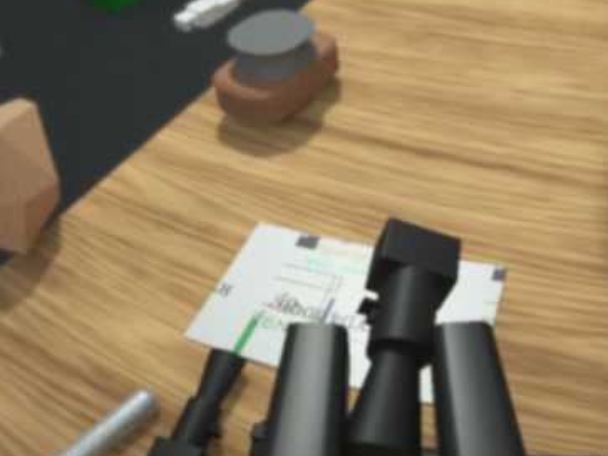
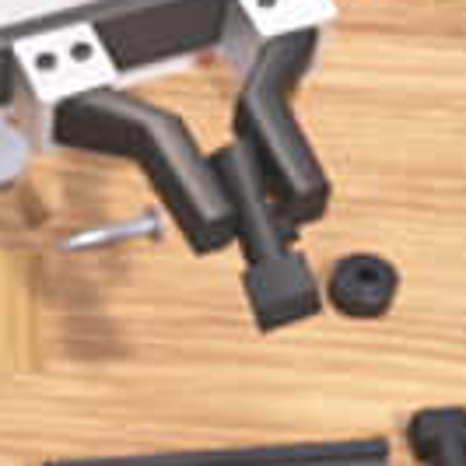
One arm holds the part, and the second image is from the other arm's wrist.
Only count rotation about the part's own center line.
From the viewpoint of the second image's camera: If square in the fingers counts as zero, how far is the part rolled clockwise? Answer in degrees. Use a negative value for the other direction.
-19
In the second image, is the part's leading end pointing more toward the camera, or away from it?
Toward
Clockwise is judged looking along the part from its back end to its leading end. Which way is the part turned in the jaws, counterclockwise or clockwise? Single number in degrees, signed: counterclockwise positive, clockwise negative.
-19
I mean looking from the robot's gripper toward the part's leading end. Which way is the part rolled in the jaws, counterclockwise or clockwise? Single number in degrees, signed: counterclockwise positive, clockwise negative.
-19
